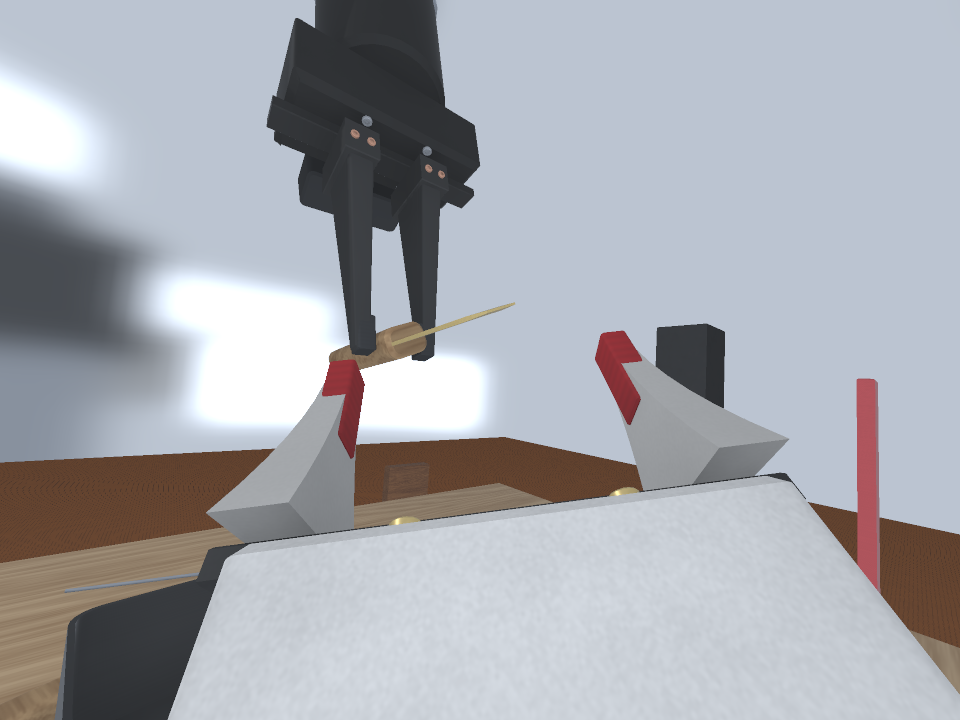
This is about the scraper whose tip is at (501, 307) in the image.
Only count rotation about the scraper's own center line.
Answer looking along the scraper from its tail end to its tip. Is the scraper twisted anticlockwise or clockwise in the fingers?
clockwise

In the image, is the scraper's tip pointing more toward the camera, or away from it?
toward

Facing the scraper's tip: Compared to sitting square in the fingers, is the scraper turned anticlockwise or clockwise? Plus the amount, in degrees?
23 degrees anticlockwise

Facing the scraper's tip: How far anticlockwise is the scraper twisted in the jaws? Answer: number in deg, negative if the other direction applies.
23
